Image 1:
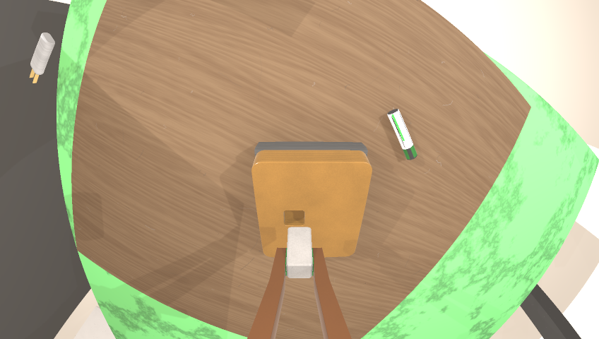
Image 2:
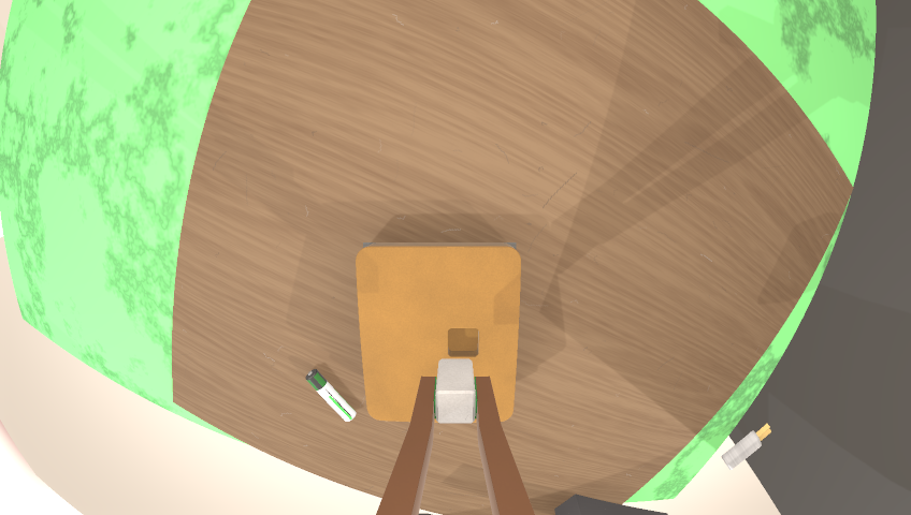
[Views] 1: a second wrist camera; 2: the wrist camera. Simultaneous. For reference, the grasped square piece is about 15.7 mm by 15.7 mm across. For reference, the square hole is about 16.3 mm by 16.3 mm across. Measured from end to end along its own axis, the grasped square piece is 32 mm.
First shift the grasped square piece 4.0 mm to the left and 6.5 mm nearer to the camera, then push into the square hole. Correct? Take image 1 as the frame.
No. That move goes the wrong way. Shift the grasped square piece 4.0 mm to the left and 6.5 mm further from the camera. Then push it straight in.
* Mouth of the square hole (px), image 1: [294, 218]
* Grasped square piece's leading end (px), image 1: [299, 234]
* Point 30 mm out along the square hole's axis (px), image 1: [293, 247]
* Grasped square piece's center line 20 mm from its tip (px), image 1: [299, 256]
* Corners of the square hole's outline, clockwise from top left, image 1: [283, 210], [304, 210], [304, 225], [284, 225]
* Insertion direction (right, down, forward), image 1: [0.00, -0.53, 0.85]
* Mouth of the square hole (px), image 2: [463, 342]
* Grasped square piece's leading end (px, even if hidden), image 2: [455, 372]
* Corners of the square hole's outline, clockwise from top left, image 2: [447, 328], [479, 328], [478, 356], [447, 356]
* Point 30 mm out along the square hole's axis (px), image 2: [464, 367]
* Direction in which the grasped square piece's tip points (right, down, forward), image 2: [0.00, -0.15, 0.99]
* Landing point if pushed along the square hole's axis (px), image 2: [455, 353]
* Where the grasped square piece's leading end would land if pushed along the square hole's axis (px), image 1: [299, 212]
